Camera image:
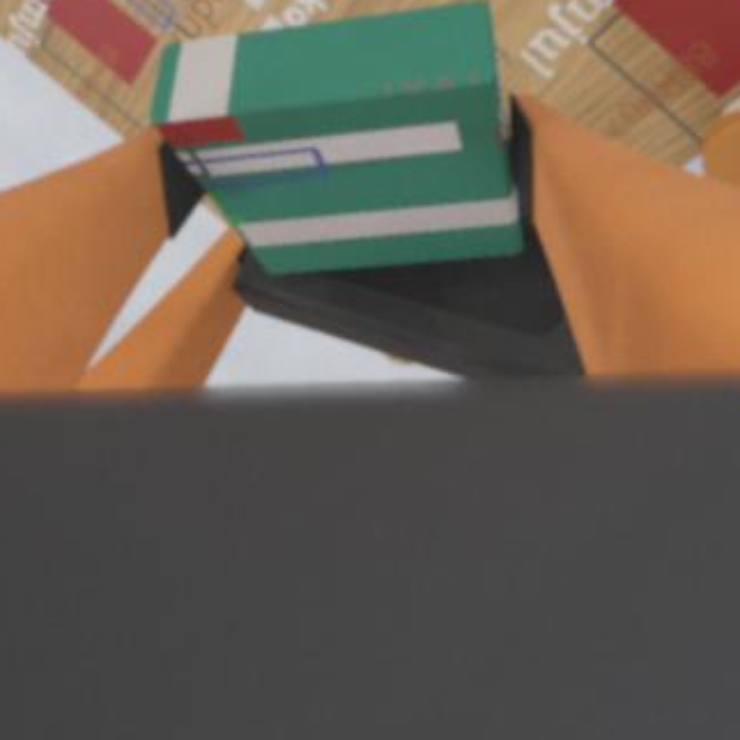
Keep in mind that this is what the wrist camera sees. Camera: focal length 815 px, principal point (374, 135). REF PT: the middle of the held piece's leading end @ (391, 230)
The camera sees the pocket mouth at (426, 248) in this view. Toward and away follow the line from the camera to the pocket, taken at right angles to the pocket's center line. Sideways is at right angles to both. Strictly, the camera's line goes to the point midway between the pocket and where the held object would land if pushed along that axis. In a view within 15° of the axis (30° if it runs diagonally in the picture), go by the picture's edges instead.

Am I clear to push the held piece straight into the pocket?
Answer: Not yet. Roll the held piece 21 degrees clockwise, as seen from its tail end. Move the held piece 5 mm right and 6 mm to the near side. Then push it straight in.
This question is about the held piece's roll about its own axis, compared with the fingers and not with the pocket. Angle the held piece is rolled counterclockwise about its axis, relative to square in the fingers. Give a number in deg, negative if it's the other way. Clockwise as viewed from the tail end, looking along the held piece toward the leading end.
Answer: -1
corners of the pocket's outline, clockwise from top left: (320, 170), (586, 232), (556, 342), (278, 262)
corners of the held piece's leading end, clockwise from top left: (274, 210), (514, 186), (520, 252), (269, 273)
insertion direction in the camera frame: [0.24, 0.53, 0.81]
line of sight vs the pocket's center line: 27 degrees
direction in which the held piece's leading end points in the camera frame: [0.21, 0.54, 0.81]
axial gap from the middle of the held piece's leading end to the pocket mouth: 3 mm
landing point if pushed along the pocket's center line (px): (394, 236)
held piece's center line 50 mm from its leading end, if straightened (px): (321, 91)
